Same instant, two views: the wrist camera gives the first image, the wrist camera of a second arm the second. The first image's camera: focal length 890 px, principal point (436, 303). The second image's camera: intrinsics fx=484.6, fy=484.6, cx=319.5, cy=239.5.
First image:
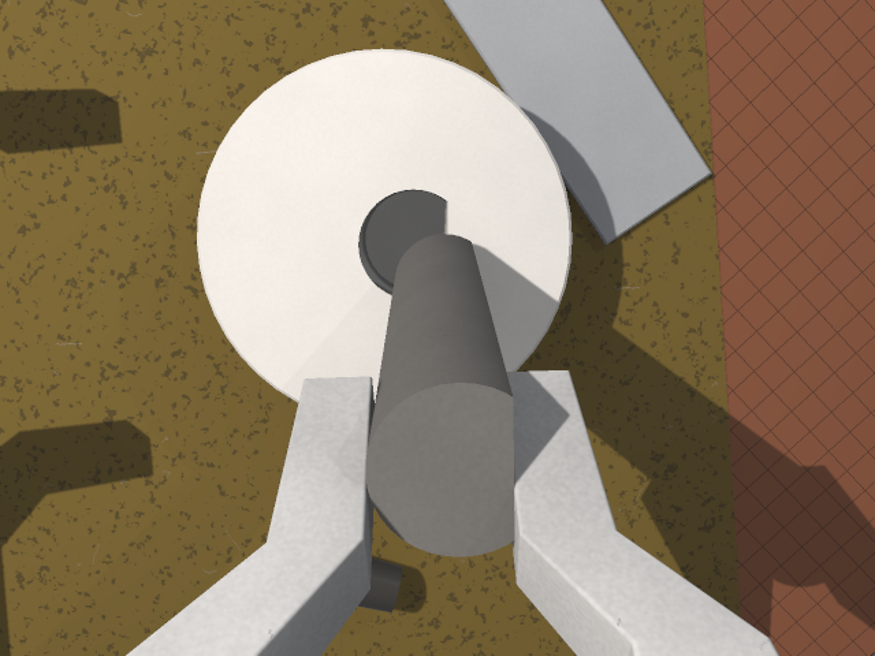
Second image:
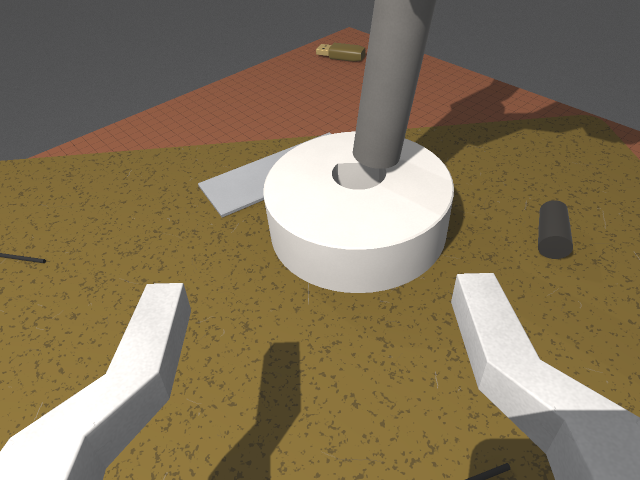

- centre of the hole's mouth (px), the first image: (413, 245)
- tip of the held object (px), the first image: (444, 282)
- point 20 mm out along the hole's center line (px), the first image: (412, 249)
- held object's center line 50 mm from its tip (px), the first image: (449, 342)
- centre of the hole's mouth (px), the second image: (358, 172)
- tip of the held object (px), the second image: (376, 154)
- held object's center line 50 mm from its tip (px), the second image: (394, 58)
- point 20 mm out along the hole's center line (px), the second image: (358, 138)
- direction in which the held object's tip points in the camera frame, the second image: [-0.08, 0.71, 0.70]
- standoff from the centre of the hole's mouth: 5.7 mm
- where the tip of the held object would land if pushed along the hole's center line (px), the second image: (375, 163)
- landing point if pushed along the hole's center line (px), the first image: (443, 280)
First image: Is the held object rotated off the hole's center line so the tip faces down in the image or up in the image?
up
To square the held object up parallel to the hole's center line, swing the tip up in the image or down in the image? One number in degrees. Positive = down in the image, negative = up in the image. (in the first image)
7.6
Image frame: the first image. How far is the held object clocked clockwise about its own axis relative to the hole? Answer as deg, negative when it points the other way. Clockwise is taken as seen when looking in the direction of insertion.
-1.1
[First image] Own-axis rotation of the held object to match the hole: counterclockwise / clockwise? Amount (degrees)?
clockwise, 1.1°
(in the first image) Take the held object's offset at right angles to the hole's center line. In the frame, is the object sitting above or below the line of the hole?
Below
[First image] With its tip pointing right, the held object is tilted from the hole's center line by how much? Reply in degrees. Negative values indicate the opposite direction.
0.3
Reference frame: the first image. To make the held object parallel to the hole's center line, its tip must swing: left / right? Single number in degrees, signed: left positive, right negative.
0.3
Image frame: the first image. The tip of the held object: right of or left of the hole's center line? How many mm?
right, 7.5 mm
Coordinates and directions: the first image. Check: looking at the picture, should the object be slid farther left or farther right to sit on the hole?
Farther left
